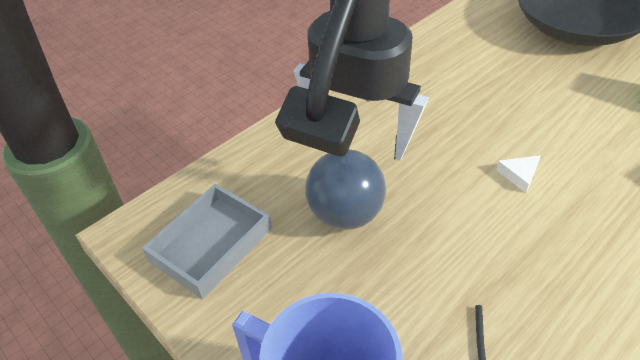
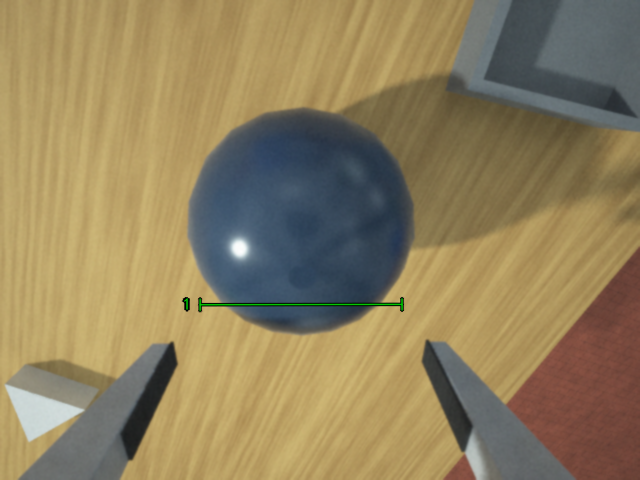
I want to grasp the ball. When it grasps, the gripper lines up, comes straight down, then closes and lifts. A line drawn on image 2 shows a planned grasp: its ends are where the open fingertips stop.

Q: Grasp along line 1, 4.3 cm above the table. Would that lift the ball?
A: No
